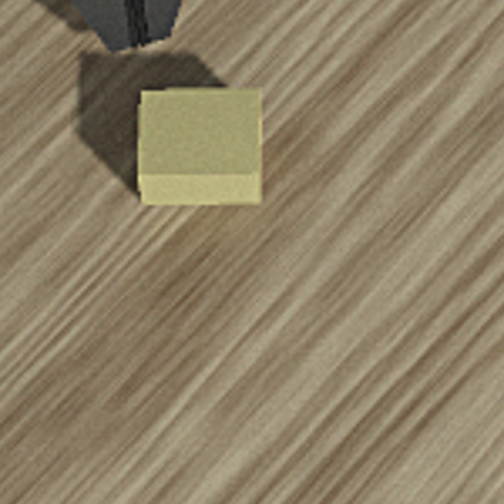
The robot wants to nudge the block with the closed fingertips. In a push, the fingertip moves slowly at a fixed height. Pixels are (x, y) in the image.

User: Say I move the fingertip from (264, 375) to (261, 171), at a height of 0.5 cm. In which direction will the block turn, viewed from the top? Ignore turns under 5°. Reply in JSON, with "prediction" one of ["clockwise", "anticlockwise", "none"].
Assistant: {"prediction": "anticlockwise"}

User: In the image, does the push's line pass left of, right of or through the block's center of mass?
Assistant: Right of it

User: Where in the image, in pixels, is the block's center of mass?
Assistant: (201, 147)

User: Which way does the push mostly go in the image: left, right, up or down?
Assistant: up
